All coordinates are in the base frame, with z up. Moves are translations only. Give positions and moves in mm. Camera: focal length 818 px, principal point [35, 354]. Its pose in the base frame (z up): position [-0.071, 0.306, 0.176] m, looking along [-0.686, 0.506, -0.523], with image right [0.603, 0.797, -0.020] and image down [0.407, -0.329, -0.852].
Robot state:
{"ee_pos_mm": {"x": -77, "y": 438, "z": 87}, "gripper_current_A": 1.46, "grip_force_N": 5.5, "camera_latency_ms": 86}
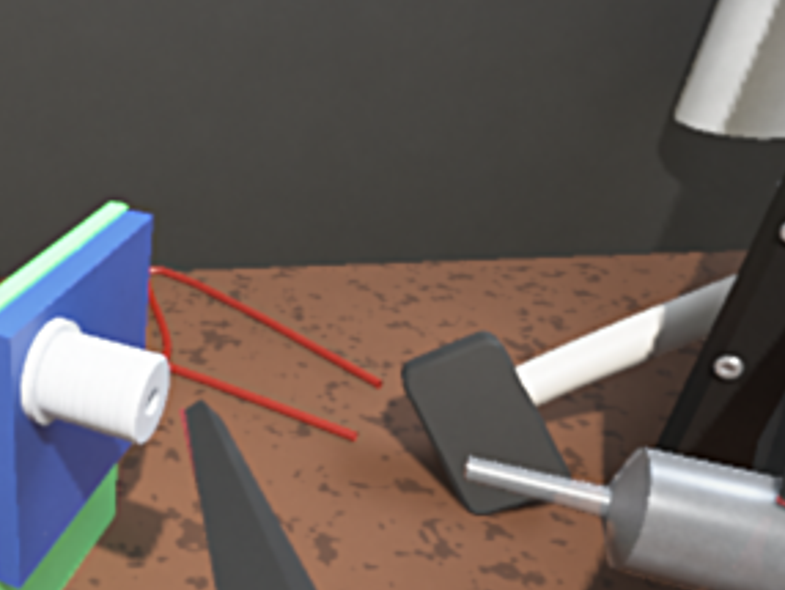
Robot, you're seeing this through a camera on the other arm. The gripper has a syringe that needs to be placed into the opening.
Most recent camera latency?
86 ms
